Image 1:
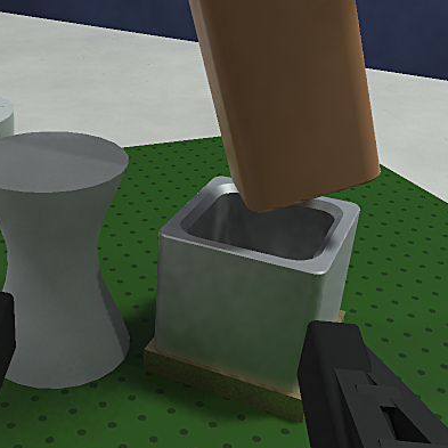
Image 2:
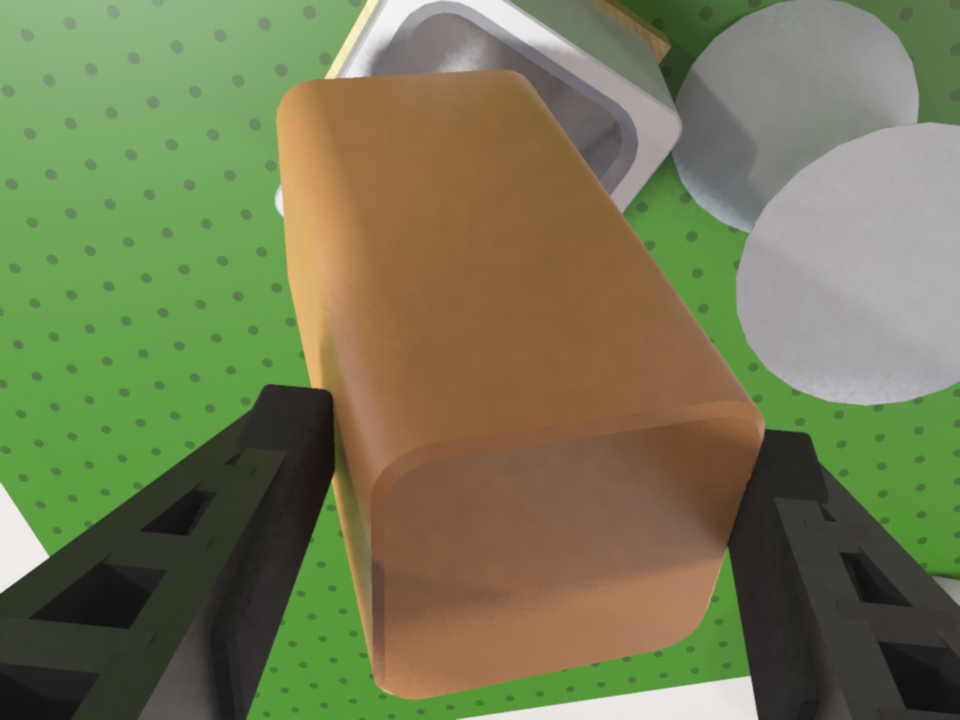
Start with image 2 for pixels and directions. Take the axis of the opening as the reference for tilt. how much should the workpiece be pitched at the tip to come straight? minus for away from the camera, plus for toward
-5°

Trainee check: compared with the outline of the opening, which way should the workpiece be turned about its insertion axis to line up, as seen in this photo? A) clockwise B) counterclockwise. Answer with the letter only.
A

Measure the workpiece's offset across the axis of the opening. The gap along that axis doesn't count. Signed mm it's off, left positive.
8.3 mm

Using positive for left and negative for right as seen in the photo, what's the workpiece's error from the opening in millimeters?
+8.3 mm

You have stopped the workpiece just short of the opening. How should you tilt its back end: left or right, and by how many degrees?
Left, 18°

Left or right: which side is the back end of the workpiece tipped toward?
Right
